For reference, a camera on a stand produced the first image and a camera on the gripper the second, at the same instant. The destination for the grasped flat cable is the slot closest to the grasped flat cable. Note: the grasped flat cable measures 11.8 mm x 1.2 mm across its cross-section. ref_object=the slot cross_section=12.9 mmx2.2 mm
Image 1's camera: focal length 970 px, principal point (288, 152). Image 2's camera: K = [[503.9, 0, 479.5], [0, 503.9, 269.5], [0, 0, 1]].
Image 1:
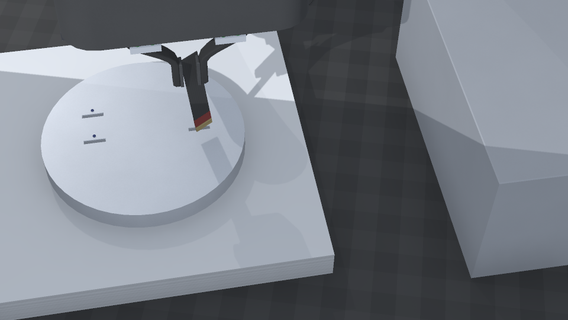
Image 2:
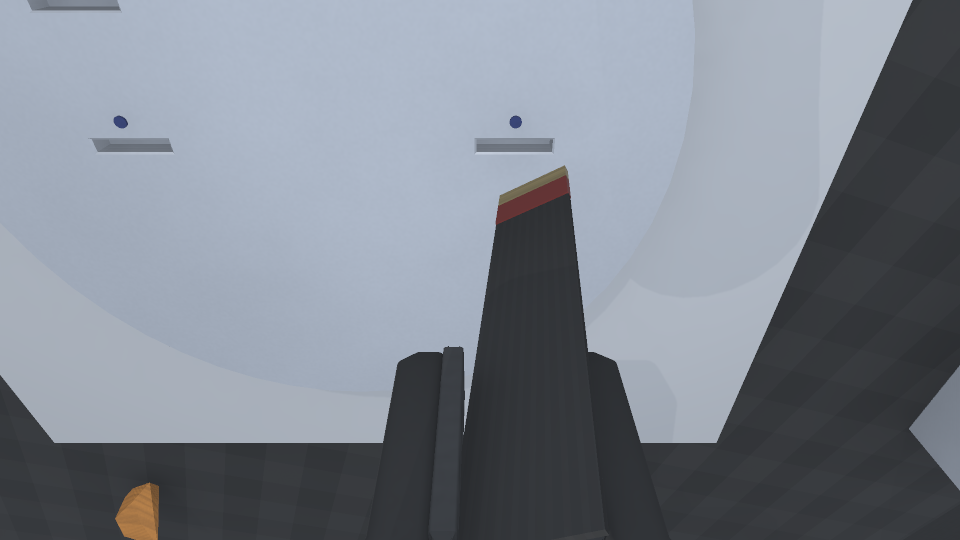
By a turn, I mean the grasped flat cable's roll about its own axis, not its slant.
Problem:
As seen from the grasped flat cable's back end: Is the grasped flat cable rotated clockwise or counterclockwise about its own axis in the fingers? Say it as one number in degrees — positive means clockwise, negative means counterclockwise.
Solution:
-29
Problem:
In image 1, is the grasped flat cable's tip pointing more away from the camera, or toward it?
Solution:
Away
